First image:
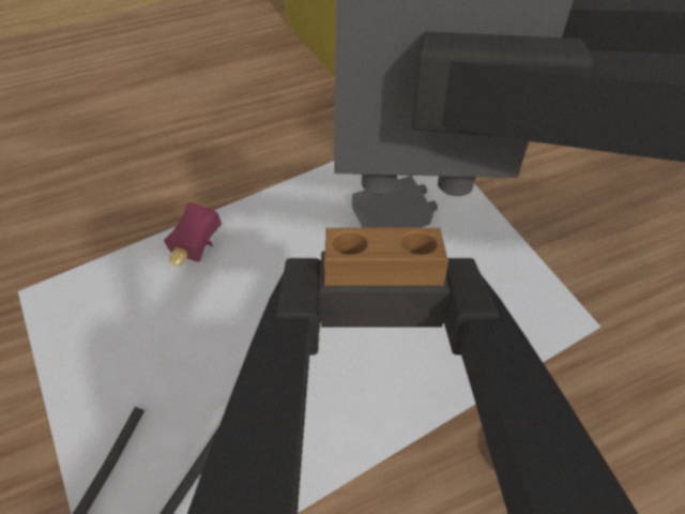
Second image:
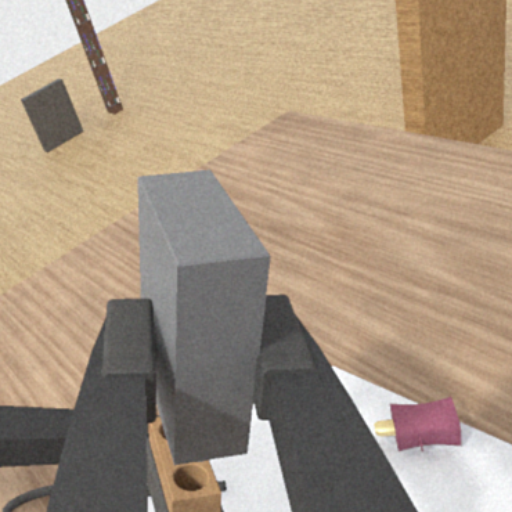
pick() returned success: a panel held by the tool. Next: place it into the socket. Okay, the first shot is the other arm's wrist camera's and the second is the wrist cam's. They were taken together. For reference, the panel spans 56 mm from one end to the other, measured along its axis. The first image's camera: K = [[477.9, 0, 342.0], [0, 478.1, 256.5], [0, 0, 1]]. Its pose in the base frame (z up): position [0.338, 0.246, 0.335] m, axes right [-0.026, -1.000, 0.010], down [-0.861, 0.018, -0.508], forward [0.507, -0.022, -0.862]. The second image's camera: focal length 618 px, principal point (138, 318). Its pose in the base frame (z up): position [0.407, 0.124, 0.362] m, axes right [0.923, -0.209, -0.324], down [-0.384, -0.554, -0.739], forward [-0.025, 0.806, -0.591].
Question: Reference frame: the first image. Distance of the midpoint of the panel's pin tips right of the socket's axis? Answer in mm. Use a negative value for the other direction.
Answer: 6.1
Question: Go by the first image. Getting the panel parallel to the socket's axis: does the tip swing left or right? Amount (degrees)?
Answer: Right, 1°
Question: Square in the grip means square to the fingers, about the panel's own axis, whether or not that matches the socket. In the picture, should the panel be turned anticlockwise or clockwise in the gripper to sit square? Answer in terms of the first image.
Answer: clockwise
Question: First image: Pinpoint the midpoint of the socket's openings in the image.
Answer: (384, 242)
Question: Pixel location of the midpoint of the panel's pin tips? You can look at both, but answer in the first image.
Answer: (416, 187)
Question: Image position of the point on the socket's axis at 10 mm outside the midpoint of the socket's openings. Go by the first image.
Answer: (387, 209)
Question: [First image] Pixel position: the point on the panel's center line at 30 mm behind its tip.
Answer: (437, 46)
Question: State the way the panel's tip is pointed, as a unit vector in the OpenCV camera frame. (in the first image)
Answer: [-0.02, 0.75, 0.67]
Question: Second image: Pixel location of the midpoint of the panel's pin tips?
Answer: (189, 424)
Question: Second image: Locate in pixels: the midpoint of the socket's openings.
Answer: (182, 452)
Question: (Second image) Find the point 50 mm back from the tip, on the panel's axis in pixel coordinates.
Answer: (195, 240)
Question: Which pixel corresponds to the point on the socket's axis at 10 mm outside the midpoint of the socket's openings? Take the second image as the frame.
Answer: (183, 424)
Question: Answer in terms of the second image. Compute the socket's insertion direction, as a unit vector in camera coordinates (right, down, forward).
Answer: [0.03, 0.82, 0.57]
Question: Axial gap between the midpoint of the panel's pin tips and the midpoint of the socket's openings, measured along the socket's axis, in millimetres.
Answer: 16.1 mm
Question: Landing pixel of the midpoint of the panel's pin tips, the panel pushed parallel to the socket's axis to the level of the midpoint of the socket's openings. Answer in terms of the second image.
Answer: (187, 470)
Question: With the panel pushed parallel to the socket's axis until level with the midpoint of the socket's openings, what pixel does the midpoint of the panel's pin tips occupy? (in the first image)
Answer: (409, 242)
